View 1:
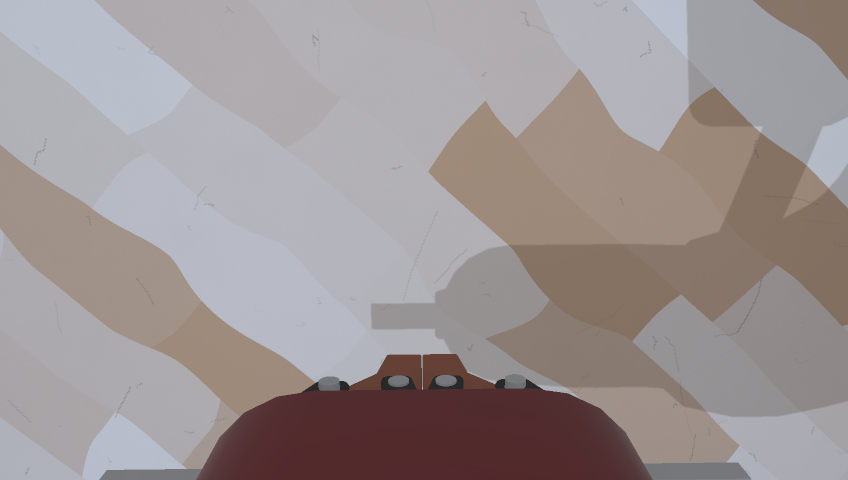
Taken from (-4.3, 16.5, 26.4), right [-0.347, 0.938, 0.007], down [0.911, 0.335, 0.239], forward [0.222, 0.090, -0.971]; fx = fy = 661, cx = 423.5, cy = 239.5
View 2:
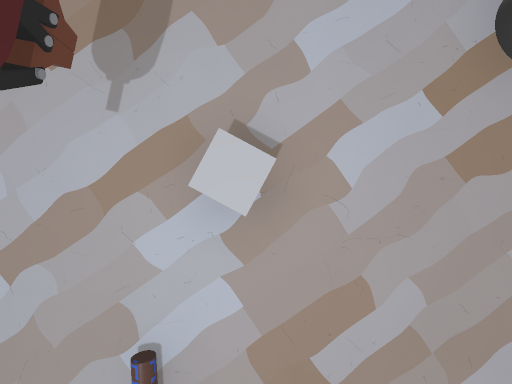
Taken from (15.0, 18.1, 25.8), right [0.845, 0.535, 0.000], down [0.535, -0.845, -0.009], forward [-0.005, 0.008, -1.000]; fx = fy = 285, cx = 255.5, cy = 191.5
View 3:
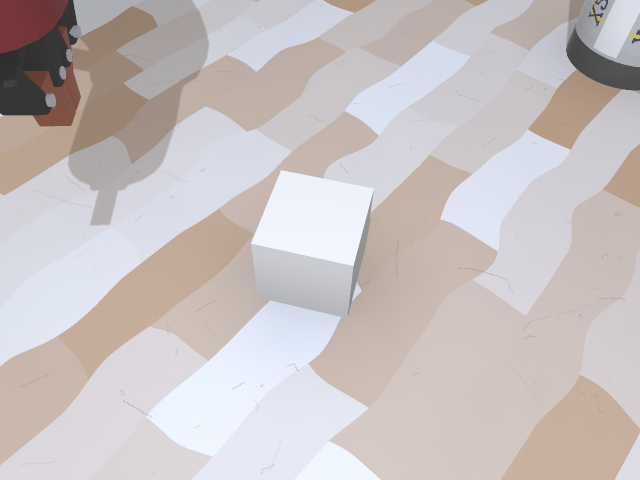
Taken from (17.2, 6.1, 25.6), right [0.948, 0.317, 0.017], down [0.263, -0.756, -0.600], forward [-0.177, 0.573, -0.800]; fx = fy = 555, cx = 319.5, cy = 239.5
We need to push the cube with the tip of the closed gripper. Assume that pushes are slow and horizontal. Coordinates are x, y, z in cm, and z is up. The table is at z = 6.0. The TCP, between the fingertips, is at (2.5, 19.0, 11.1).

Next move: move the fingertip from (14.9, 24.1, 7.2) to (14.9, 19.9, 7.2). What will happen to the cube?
It slides, and turns clockwise by about 45° (seen from above).
